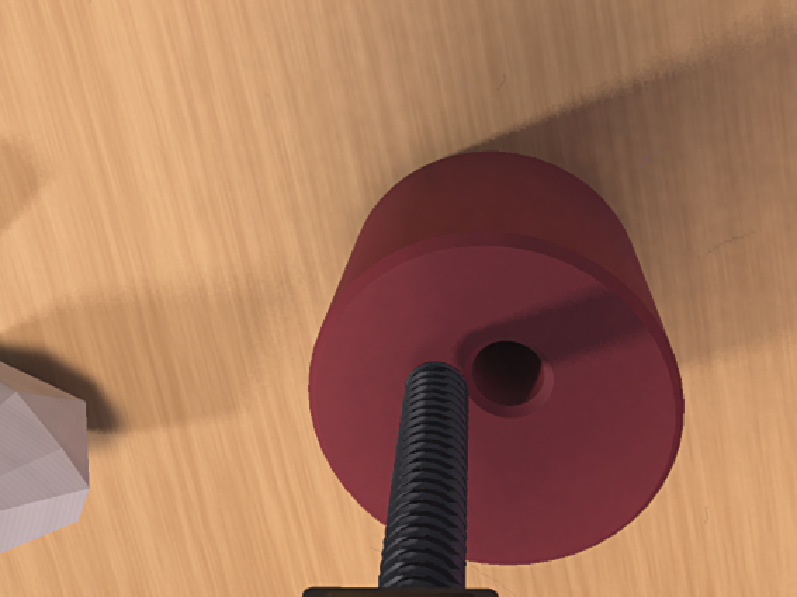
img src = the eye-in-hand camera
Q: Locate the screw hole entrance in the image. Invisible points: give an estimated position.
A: (507, 378)
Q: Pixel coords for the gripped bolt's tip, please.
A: (436, 388)
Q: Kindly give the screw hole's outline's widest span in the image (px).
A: 74 px
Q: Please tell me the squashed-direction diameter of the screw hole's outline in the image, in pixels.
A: 65 px
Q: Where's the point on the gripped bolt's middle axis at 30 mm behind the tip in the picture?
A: (422, 578)
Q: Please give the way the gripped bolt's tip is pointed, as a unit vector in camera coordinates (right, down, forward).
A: [0.13, -0.23, 0.96]
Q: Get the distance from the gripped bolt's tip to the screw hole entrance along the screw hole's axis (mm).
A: 4 mm
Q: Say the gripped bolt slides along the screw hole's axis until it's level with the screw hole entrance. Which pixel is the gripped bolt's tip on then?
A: (438, 372)
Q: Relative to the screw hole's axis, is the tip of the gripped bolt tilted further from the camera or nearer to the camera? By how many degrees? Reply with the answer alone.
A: nearer, 0.9°
